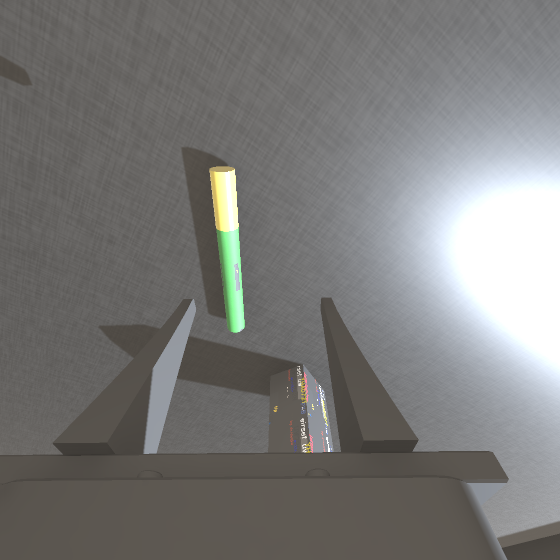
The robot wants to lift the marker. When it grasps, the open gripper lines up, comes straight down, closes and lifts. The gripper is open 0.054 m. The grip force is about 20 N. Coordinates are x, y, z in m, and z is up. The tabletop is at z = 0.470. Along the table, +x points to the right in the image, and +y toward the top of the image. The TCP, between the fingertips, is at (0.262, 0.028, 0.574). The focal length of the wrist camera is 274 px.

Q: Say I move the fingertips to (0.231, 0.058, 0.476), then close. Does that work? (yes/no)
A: yes

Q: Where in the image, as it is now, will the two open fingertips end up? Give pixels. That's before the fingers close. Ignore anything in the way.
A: (177, 174) and (259, 173)
